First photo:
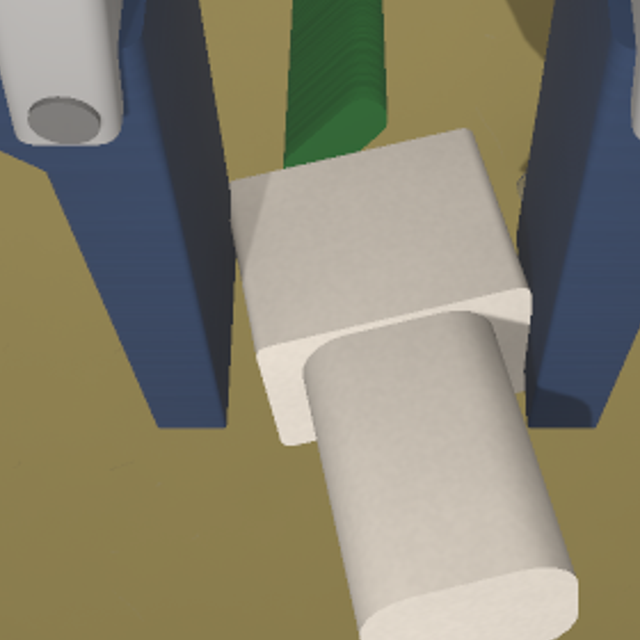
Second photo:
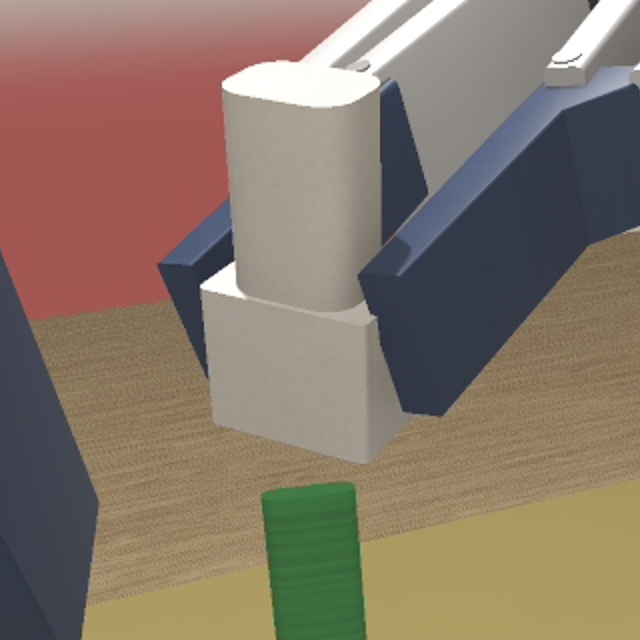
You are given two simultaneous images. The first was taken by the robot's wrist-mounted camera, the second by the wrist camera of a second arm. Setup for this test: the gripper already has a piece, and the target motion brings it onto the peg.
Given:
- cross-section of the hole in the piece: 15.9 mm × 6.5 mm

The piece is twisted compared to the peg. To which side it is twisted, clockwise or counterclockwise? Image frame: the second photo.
Clockwise

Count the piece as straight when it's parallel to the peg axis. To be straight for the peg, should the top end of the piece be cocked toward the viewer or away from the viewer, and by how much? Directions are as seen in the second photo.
Away from the viewer, 14.4°

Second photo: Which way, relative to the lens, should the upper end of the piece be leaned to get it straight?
Away from the lens

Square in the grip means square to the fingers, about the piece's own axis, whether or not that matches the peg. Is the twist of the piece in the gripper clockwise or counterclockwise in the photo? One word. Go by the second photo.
counterclockwise

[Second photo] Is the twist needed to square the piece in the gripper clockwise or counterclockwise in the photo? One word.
clockwise

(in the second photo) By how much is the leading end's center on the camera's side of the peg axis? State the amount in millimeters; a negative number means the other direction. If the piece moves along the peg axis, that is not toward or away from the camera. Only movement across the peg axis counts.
+1.5

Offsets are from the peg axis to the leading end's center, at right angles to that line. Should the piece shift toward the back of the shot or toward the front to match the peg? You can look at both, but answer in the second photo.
Toward the back

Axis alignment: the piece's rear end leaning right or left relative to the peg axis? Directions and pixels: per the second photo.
right

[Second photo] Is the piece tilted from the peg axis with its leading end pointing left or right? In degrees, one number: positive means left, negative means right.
+2.2

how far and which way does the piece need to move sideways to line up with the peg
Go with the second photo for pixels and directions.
1.9 mm left
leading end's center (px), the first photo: (357, 207)
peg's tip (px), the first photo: (334, 144)
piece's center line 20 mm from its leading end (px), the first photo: (396, 352)
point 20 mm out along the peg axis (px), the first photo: (333, 255)
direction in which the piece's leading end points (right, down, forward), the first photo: [-0.20, -0.75, 0.63]
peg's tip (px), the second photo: (308, 490)
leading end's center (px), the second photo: (314, 418)
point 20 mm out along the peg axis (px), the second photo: (296, 364)
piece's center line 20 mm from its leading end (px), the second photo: (309, 296)
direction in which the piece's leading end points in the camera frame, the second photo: [-0.01, 0.80, 0.60]
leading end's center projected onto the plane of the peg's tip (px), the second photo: (320, 492)
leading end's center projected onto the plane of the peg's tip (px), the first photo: (356, 144)

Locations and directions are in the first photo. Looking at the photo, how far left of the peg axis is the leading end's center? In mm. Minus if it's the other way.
-2.4

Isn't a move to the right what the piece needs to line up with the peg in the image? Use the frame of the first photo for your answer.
No
